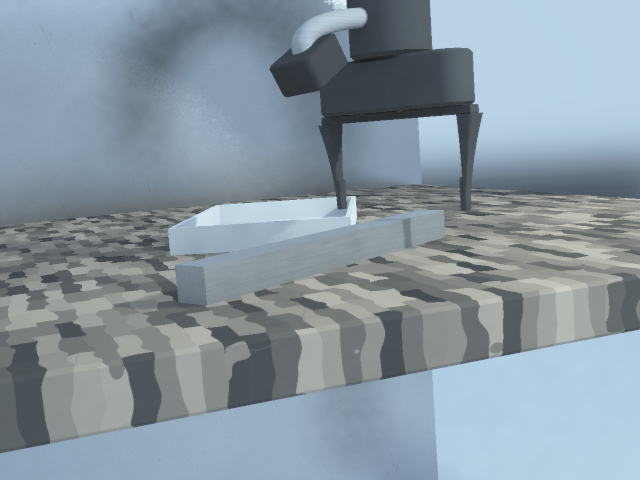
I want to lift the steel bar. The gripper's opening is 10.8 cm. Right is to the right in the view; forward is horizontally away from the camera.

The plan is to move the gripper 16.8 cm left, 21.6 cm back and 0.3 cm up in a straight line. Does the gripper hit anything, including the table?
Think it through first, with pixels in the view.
Path of the gripper's tip: (400, 209) to (93, 269)
Height above the table: 2.6 cm to 2.9 cm
Nothing is in the way.
Answer: No
